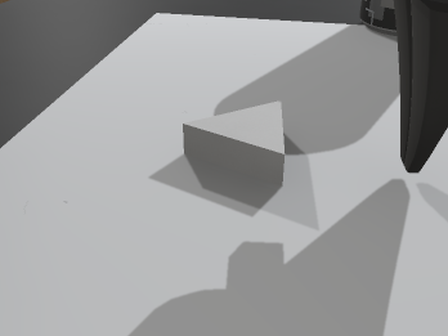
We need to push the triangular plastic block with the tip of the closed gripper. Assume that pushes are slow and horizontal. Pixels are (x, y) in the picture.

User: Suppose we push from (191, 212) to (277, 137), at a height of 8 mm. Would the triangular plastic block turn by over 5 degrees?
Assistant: Yes.
